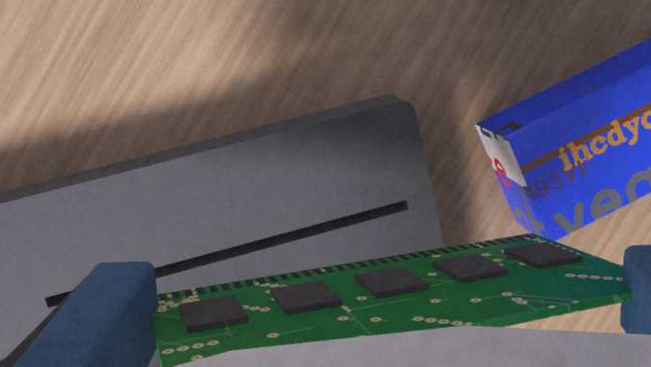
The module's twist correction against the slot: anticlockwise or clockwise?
The twist correction is anticlockwise.

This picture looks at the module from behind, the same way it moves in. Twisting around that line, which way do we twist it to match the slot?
Counterclockwise.

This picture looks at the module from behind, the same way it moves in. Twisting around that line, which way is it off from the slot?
Clockwise.

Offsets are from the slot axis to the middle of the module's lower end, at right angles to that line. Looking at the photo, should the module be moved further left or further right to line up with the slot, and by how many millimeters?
Further left, 22.0 mm

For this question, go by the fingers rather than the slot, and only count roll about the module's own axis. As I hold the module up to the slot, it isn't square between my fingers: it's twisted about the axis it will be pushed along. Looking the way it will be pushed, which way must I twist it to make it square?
Clockwise

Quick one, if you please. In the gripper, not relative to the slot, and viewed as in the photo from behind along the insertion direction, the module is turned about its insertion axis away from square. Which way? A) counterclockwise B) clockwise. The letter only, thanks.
A

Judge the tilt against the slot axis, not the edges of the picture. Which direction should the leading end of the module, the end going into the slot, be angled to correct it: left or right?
right

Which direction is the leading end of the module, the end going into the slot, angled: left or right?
left

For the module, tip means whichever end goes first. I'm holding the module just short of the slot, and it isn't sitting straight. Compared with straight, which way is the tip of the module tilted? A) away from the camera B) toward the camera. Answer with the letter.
A
